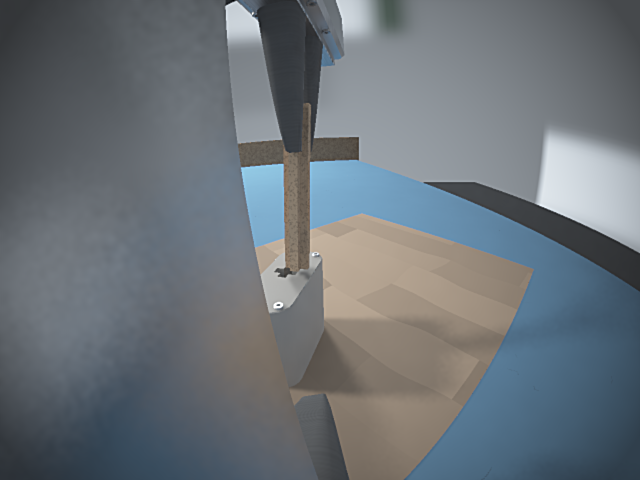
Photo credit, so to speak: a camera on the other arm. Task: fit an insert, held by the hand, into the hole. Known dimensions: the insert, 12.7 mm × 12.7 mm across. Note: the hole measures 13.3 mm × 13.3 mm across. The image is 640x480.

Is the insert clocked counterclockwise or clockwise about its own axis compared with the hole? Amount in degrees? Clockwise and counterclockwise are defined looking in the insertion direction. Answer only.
5° counterclockwise

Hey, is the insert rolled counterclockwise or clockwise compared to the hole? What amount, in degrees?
5° counterclockwise

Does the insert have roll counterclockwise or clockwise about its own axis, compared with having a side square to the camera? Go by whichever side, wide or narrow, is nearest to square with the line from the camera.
clockwise

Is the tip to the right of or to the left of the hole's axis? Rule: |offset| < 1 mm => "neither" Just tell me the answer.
right

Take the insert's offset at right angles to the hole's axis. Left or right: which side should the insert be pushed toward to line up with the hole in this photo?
left

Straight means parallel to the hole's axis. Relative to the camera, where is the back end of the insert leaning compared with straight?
Away from the camera

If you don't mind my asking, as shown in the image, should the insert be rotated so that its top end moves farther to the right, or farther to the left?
Its top end should move 3° farther to the left.
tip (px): x=297, y=267
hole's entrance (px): x=285, y=271
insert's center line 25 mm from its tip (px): x=297, y=222
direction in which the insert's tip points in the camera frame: [-0.01, 0.96, 0.29]
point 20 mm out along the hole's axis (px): x=283, y=239
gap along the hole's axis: 4 mm
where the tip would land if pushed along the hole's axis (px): x=298, y=273
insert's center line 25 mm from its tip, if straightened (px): x=294, y=224
